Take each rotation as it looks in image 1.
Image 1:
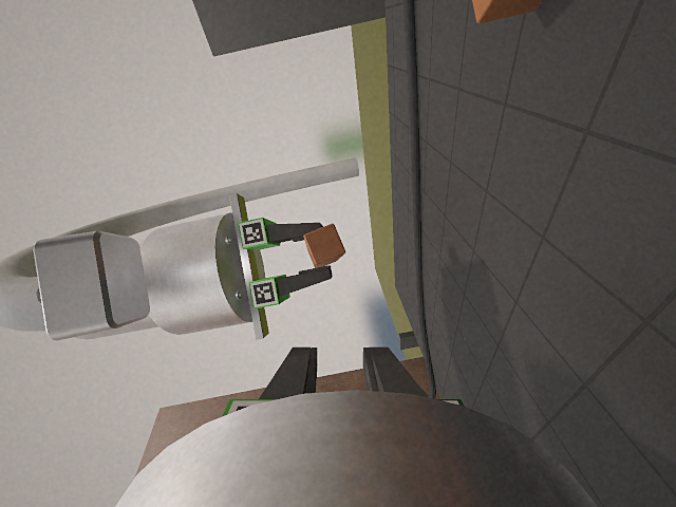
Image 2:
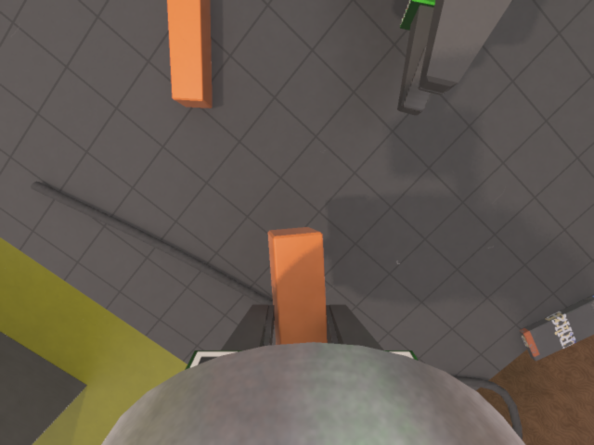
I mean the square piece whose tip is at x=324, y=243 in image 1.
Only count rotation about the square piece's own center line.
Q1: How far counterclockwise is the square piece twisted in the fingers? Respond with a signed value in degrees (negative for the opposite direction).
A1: 11.6
